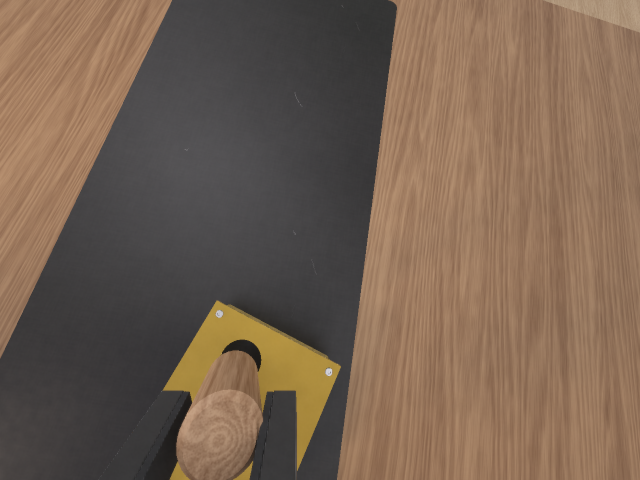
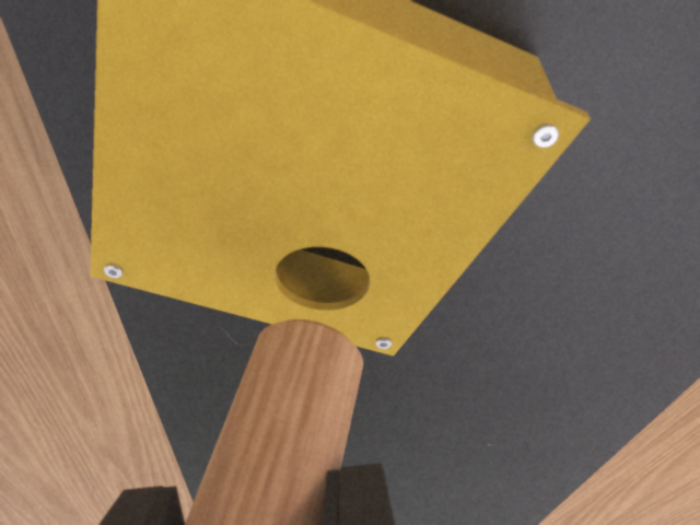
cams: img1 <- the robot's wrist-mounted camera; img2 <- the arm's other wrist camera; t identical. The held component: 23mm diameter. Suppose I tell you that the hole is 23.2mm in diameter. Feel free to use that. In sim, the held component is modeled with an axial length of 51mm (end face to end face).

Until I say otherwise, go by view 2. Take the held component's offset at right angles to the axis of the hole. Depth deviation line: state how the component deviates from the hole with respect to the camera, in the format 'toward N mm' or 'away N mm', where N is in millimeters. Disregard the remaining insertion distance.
toward 0.7 mm
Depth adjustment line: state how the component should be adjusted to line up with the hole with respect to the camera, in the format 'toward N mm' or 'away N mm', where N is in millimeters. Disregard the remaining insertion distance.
away 0.7 mm
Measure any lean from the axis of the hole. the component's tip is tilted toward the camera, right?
yes
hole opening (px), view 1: [240, 361]
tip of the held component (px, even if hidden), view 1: [232, 375]
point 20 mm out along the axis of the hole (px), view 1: [232, 373]
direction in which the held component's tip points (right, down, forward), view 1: [-0.26, 0.22, 0.94]
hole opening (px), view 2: [322, 280]
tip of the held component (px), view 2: [312, 346]
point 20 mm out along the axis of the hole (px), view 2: [314, 350]
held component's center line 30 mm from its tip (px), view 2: [269, 486]
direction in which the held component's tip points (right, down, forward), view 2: [0.20, -0.72, 0.67]
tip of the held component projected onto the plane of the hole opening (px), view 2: [320, 278]
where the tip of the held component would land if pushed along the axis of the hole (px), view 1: [240, 363]
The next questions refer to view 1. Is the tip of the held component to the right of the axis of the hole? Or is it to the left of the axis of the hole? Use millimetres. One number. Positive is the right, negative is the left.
+0.3
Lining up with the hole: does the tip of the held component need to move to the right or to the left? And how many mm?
left, 0.3 mm
